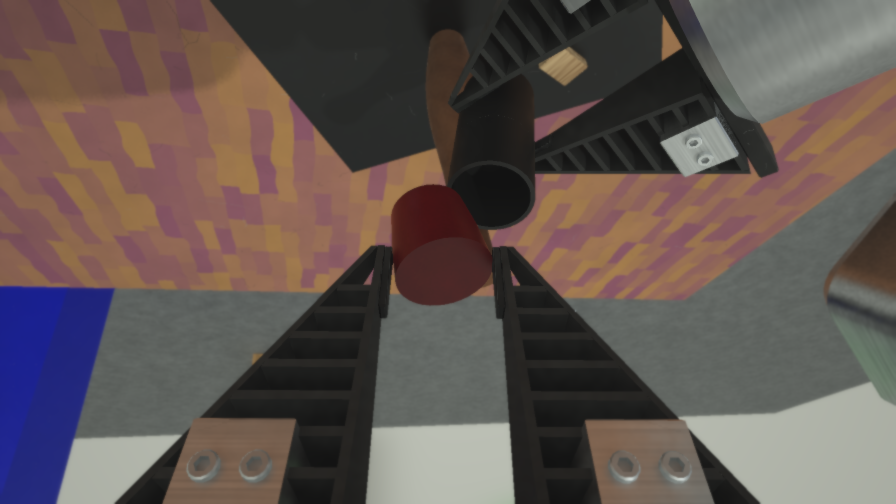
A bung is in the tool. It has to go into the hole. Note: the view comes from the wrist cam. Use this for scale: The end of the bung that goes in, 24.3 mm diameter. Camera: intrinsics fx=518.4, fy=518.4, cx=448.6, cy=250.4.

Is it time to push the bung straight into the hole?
Not yet. Tilt the bung's rear end 18° to the left, pivoting on its leading end. Shift the bung 18 mm to the right and 3 mm further from the camera. Then guide it straight in.
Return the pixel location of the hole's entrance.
(490, 197)
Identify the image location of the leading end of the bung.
(427, 213)
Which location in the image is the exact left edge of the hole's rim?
(450, 191)
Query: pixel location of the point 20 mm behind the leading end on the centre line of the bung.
(442, 263)
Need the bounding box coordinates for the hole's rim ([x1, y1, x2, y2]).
[450, 164, 530, 226]
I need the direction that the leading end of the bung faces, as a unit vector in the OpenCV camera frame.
[-0.21, -0.70, 0.68]
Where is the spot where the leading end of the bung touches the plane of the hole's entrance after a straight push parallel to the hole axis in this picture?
(434, 182)
